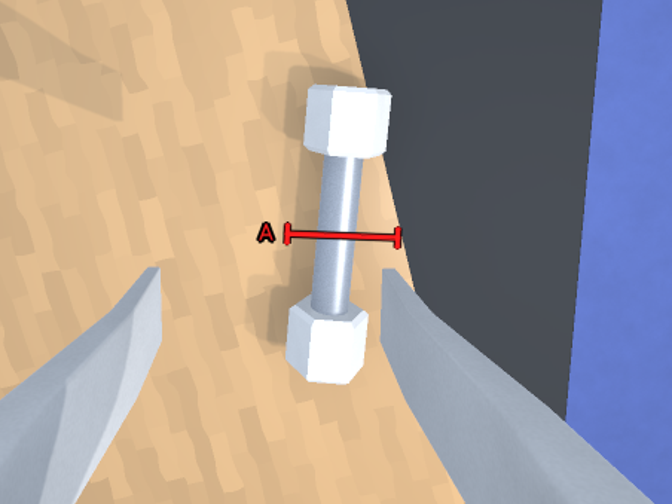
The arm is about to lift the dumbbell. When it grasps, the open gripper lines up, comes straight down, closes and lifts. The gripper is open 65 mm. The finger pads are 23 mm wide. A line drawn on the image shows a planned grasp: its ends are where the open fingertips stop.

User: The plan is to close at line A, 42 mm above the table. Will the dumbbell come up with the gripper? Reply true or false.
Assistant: false
